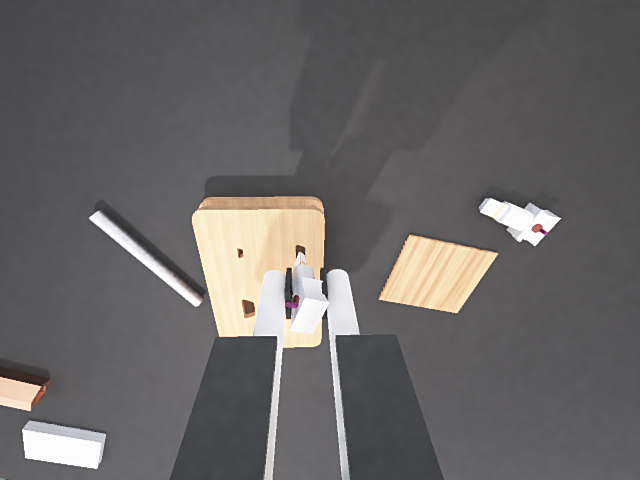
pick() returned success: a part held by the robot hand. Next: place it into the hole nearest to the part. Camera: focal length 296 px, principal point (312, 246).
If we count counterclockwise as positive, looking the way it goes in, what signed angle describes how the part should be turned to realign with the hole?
21°
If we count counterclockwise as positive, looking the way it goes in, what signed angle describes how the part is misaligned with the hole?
-21°
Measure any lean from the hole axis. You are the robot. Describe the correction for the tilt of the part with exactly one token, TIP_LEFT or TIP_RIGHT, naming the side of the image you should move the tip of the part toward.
TIP_RIGHT
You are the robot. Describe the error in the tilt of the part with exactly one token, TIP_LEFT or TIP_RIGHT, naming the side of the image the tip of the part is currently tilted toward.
TIP_LEFT
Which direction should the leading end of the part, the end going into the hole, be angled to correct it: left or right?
right
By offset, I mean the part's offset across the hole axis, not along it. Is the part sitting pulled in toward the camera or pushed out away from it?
Pulled in toward the camera, 1.3 mm.
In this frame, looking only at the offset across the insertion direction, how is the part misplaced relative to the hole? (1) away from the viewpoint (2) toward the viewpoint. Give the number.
2
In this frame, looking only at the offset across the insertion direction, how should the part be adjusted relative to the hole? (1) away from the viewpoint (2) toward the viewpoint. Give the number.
1
